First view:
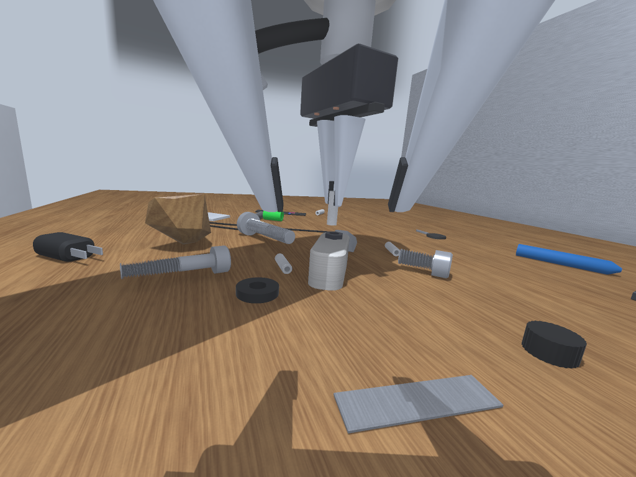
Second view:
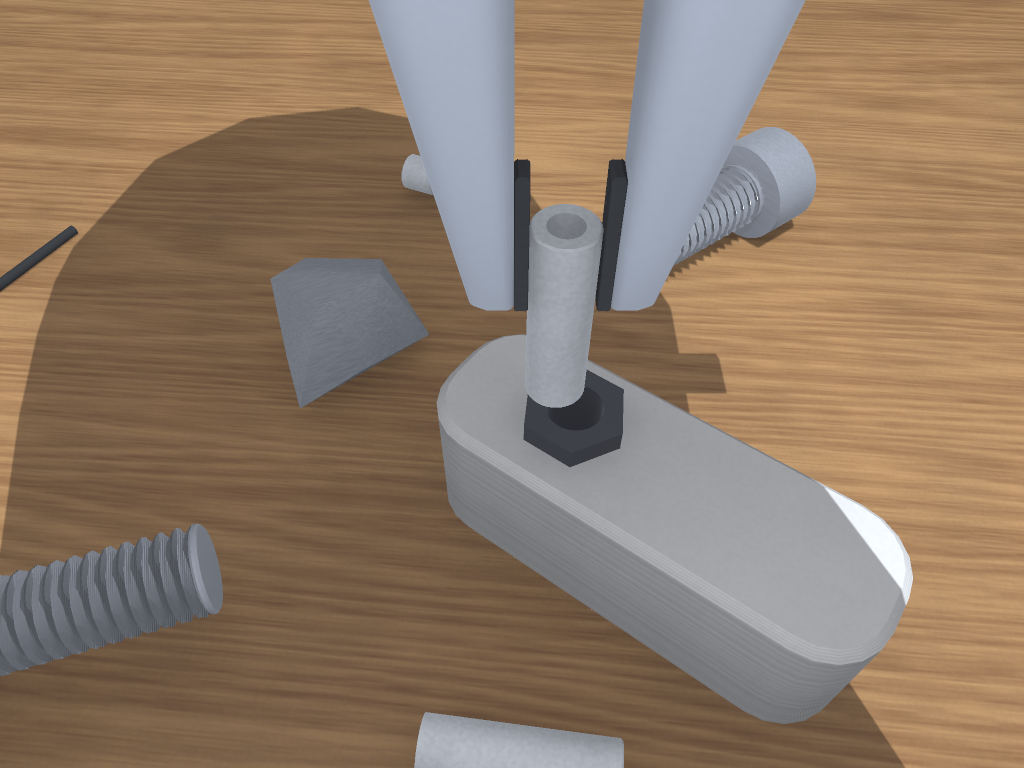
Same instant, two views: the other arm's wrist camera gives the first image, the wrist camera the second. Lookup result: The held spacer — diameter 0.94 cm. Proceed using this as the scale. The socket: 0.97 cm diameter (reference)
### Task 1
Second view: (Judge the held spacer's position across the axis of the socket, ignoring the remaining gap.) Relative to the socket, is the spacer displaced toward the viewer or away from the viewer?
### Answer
Toward the viewer
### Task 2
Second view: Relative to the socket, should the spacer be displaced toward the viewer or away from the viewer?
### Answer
Away from the viewer
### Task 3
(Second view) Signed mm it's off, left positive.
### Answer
3.5 mm
